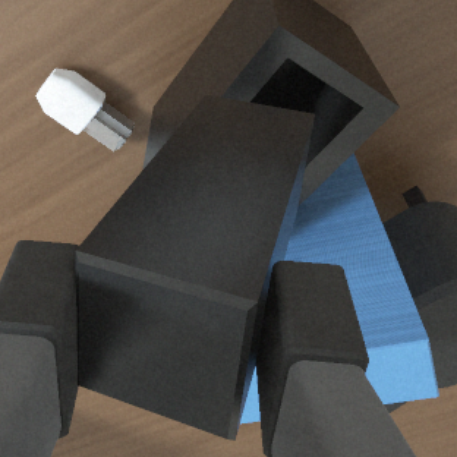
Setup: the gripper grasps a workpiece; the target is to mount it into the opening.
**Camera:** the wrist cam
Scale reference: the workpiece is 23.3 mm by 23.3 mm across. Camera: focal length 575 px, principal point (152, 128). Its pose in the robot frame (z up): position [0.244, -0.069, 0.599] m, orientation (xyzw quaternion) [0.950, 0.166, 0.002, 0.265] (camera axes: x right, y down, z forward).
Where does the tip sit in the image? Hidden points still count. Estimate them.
(253, 151)
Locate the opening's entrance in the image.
(294, 118)
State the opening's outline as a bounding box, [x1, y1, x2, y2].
[227, 57, 364, 172]
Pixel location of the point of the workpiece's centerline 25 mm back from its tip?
(225, 206)
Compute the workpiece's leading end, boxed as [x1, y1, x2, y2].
[202, 97, 310, 203]
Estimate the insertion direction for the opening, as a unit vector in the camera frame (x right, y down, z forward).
[0.08, -0.50, 0.86]
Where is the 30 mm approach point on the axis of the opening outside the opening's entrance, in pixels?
(312, 187)
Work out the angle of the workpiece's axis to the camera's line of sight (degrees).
27
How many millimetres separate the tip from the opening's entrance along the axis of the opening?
22.3 mm
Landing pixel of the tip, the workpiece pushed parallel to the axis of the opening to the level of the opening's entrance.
(247, 104)
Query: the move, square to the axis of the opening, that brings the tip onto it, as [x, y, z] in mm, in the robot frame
[12.8, 0.6, 0.0]
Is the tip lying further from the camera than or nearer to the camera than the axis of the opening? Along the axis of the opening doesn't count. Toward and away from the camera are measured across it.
nearer
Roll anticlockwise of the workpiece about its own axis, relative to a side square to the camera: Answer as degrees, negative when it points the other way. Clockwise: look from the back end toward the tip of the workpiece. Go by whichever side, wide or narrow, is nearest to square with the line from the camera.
16
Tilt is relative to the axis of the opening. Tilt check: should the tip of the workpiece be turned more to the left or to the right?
left
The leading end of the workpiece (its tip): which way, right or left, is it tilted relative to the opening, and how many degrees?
Right, 13°
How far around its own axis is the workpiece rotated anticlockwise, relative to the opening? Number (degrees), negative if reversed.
31
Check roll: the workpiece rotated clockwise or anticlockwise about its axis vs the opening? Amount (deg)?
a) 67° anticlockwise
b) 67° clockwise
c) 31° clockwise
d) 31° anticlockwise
d
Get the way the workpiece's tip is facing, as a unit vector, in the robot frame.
[0.29, -0.02, -0.96]
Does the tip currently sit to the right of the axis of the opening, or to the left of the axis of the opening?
left
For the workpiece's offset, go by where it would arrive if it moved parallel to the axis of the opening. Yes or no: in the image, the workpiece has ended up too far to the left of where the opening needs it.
Yes
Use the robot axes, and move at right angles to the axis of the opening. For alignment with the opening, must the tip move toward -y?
no
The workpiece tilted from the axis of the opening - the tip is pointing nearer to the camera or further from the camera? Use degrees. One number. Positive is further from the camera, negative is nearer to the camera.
11
